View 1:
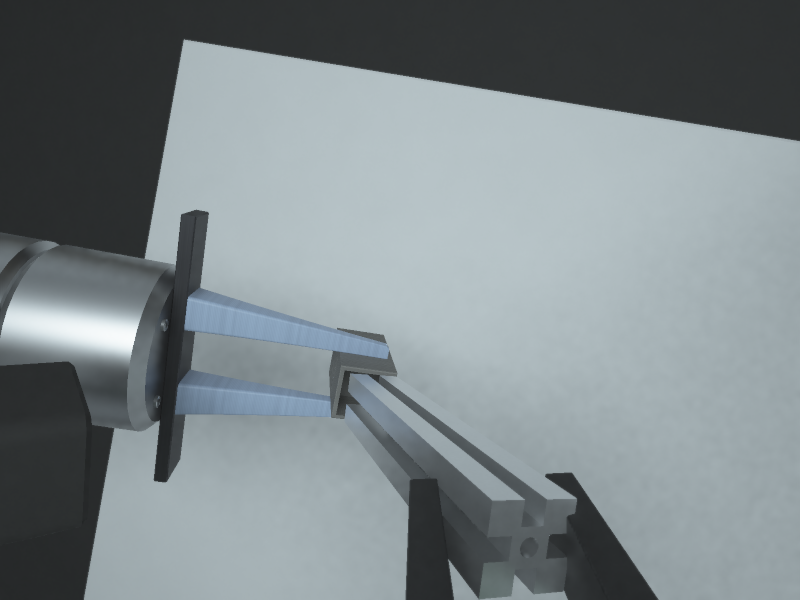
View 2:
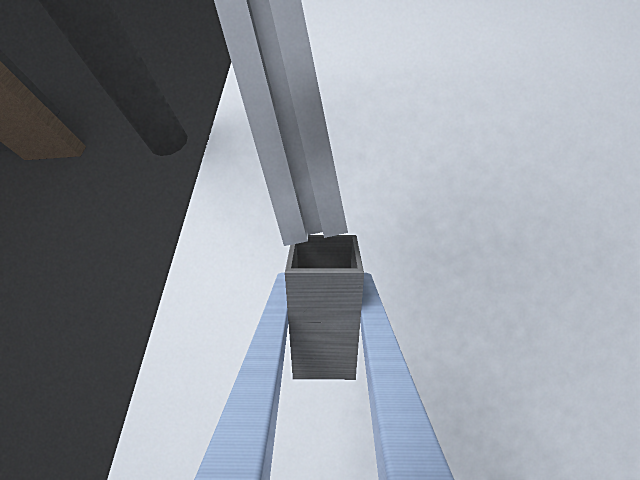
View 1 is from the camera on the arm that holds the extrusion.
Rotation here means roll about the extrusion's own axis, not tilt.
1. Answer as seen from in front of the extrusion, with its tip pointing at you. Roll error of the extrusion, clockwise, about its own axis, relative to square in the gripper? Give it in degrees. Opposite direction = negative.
-10
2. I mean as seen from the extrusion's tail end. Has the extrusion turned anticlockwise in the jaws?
no
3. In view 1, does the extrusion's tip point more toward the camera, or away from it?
away
